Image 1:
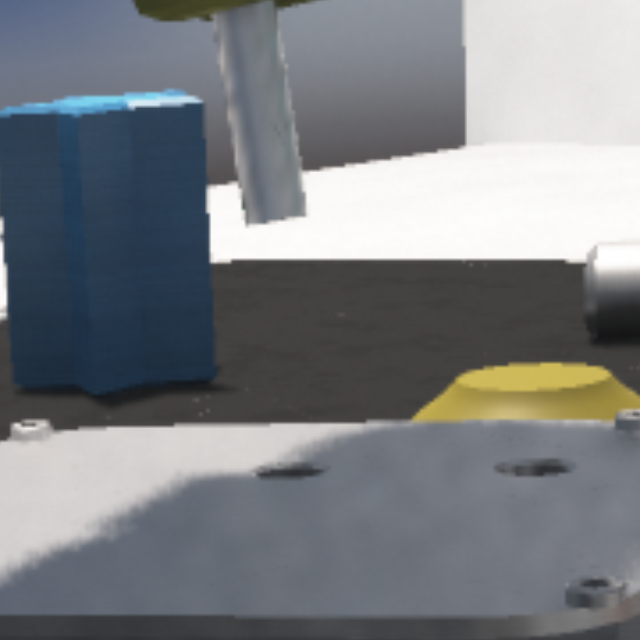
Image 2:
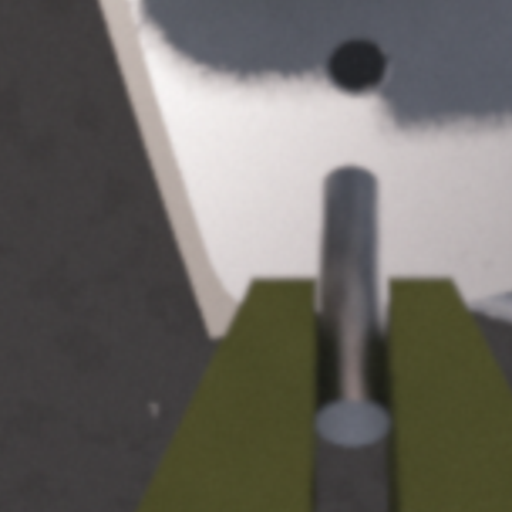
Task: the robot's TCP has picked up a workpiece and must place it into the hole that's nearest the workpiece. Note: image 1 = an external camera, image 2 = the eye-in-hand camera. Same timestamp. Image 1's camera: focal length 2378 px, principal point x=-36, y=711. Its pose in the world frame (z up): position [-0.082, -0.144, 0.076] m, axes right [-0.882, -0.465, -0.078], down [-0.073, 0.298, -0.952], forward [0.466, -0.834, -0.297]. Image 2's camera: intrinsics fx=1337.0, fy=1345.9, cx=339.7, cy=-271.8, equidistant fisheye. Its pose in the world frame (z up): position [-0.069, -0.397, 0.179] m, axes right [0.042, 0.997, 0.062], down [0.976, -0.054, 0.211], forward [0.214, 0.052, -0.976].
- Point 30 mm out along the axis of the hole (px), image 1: x=279, y=195
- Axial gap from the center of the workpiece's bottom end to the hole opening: 26.9 mm
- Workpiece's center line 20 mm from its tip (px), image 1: x=247, y=34
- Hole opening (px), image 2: x=358, y=68
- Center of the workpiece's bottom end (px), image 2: x=350, y=187
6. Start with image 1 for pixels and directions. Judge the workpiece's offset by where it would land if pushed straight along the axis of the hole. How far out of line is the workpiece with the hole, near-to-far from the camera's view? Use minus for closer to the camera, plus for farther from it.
+3.4 mm
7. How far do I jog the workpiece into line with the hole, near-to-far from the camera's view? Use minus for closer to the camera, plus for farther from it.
-3.4 mm
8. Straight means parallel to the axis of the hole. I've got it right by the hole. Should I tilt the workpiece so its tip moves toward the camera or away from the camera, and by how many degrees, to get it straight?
Tip away from the camera, 7°
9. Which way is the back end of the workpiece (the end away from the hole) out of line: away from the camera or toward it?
Away from the camera
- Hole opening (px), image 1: x=290, y=470
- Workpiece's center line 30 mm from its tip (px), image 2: x=352, y=386
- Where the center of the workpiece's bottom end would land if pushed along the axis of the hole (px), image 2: x=336, y=80
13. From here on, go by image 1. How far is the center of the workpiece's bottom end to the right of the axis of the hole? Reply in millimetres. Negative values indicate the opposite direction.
-0.4
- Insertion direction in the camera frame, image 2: [-0.06, -0.21, 0.98]
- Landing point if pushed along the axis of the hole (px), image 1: x=286, y=464
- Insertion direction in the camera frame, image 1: [0.08, 0.95, 0.30]
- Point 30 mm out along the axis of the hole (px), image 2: x=378, y=188
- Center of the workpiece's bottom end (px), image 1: x=276, y=221
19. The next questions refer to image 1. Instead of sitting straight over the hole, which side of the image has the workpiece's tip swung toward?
Right
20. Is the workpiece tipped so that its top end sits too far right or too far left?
left
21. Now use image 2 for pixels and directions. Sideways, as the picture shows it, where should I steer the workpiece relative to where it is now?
Further right
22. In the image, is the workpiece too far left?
Yes
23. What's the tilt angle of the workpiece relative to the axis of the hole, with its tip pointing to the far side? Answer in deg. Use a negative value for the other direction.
-8
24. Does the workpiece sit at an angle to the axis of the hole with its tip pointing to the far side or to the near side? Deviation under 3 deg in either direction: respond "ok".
Near side
